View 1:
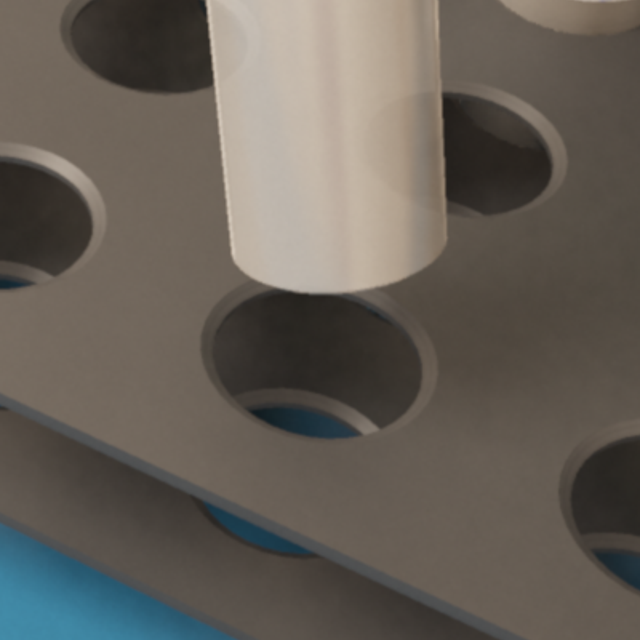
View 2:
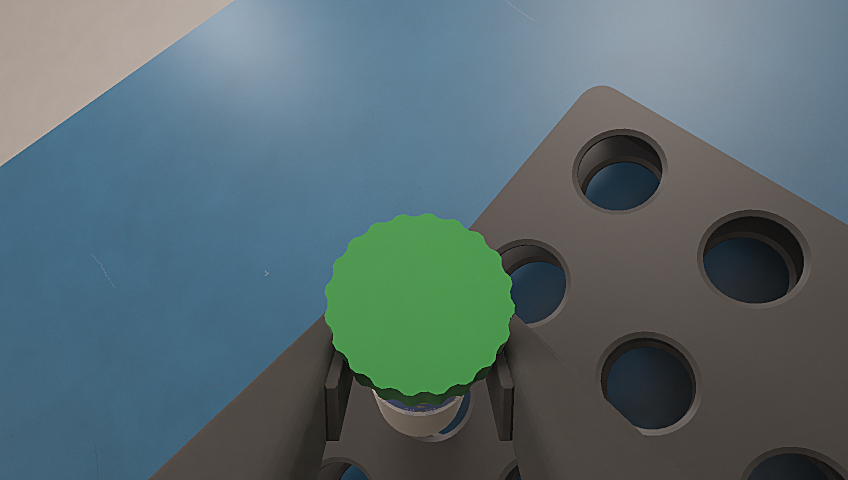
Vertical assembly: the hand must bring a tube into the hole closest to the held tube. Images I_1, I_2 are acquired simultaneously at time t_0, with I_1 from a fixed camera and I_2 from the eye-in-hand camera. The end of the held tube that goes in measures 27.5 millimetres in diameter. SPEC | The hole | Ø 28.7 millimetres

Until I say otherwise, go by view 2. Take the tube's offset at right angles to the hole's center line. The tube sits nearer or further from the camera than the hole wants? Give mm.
Nearer, 2.3 mm.
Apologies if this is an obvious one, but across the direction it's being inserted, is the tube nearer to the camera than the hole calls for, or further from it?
nearer
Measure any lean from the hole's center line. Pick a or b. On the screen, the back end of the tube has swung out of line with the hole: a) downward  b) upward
b
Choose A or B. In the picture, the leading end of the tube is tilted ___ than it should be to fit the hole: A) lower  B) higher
A
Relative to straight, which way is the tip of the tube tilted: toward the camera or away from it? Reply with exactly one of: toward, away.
away
